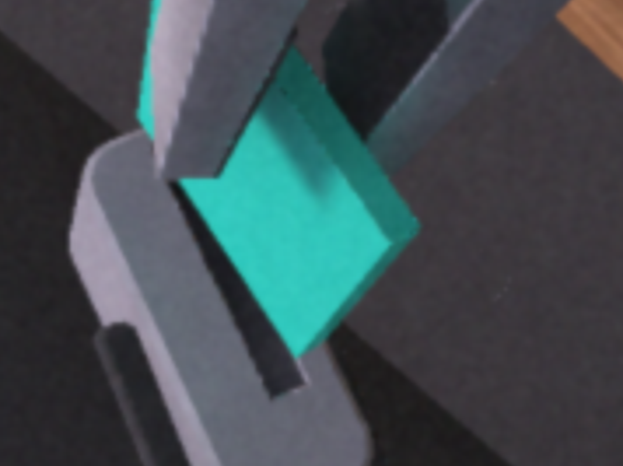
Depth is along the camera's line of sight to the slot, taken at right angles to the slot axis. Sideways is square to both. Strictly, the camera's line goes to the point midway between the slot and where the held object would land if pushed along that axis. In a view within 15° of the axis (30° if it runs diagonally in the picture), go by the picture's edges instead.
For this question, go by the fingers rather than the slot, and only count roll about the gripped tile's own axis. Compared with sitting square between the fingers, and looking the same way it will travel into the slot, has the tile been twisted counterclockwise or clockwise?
counterclockwise

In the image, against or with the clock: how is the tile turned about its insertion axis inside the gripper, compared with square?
against the clock

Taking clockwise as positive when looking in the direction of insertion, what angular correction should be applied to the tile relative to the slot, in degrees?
7°

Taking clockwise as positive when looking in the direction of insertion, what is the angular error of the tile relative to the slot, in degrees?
-7°

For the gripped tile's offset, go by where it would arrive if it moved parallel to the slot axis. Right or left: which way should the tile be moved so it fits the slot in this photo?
right

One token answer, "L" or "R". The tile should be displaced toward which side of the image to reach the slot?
R

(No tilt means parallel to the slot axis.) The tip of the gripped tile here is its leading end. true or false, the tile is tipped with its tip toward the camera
false

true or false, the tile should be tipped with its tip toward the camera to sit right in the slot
true

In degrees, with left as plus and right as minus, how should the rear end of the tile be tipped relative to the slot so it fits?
-3°
